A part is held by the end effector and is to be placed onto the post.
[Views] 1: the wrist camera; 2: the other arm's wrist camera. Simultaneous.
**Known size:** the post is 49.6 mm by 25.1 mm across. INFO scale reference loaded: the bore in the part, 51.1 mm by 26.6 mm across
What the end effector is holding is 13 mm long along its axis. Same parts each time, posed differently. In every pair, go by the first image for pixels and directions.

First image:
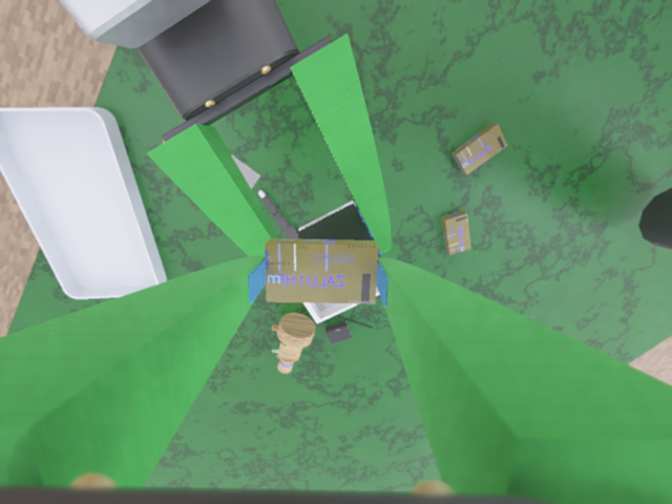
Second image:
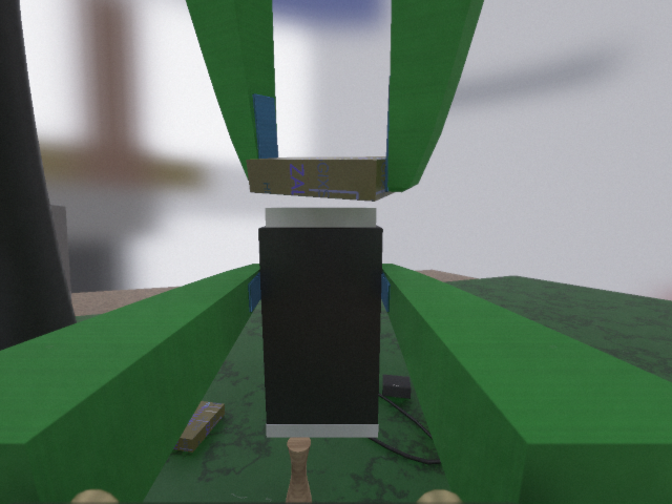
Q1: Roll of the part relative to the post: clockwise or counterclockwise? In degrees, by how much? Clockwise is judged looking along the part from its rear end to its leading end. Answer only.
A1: 28.4° clockwise
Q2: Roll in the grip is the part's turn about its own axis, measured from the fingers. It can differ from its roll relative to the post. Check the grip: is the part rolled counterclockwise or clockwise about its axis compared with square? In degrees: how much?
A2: 0.0°
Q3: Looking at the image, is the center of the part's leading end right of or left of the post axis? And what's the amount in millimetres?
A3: 11 mm left
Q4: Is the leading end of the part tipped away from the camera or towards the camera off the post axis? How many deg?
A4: 10.2° away

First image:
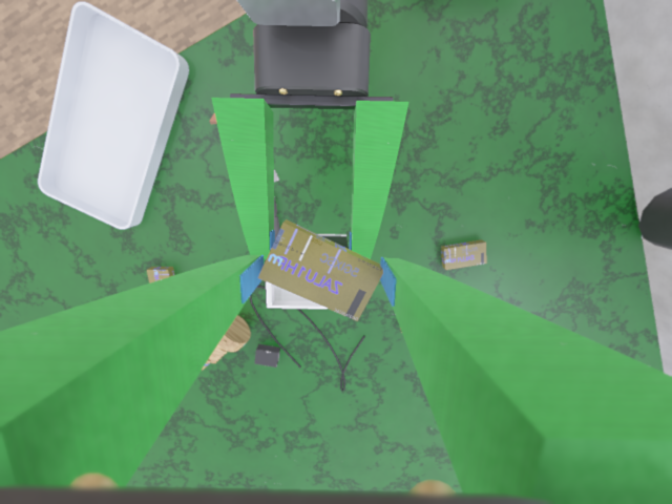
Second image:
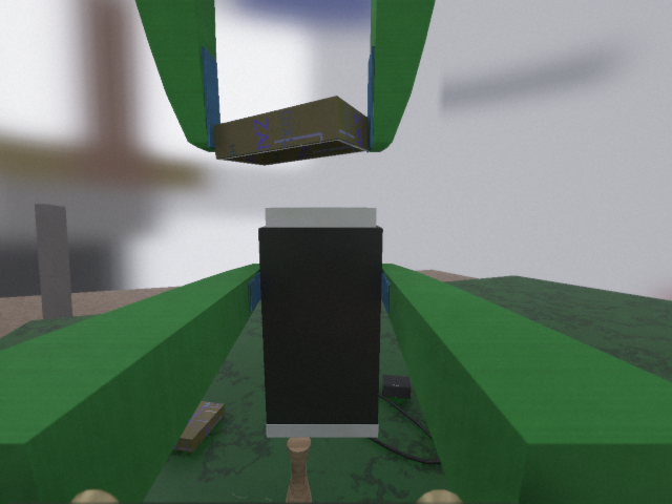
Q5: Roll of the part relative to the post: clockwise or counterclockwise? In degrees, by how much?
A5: 25.1° clockwise
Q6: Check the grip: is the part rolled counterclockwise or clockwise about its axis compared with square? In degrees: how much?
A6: 25.1° clockwise
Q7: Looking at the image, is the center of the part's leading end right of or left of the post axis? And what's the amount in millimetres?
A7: 5 mm right
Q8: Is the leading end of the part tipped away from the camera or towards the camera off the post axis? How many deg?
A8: 1.3° away

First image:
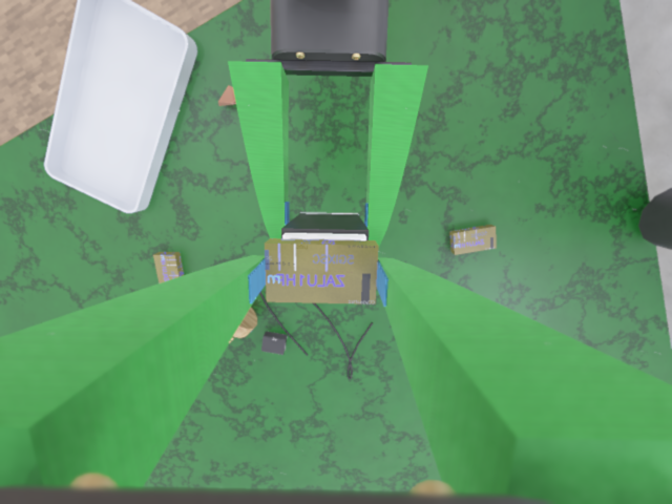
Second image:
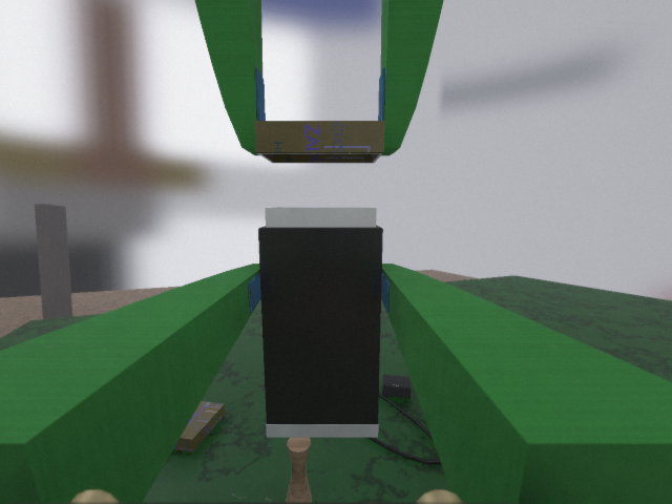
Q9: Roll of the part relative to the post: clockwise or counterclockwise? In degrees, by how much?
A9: 0.0°
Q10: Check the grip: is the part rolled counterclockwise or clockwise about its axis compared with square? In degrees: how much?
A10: 0.0°
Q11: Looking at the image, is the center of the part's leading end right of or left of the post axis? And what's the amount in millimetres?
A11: 0 mm
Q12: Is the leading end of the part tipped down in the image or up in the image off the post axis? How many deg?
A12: 0.0°

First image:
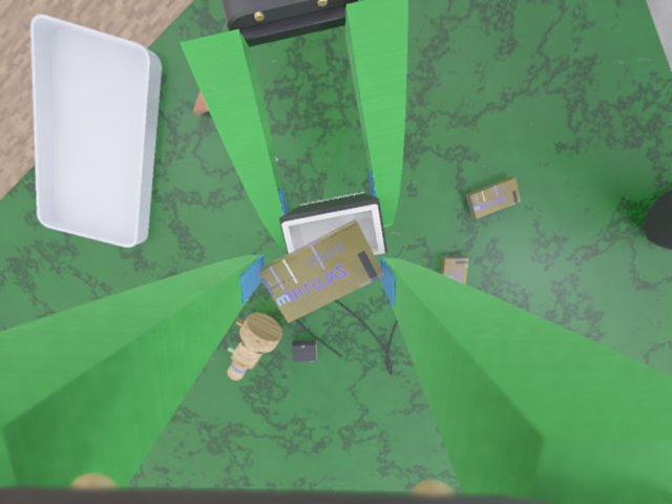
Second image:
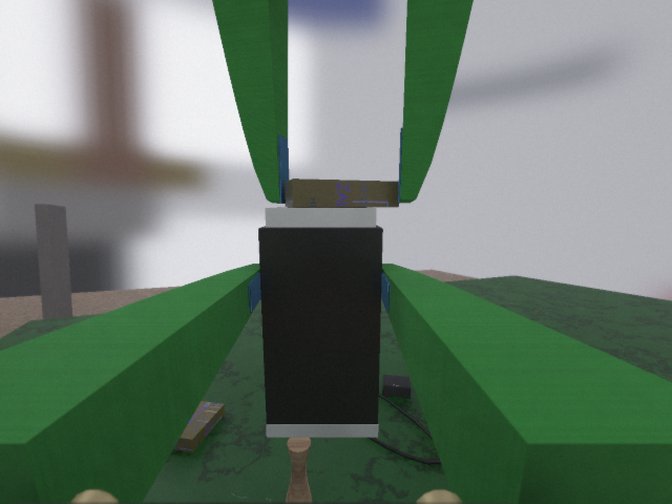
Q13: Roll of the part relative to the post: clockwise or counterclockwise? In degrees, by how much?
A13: 16.7° counterclockwise
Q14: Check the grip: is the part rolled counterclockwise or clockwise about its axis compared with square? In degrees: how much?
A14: 28.9° counterclockwise
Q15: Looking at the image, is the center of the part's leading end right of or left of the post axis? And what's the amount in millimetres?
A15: 6 mm left
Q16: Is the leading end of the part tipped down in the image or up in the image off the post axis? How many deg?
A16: 0.0°
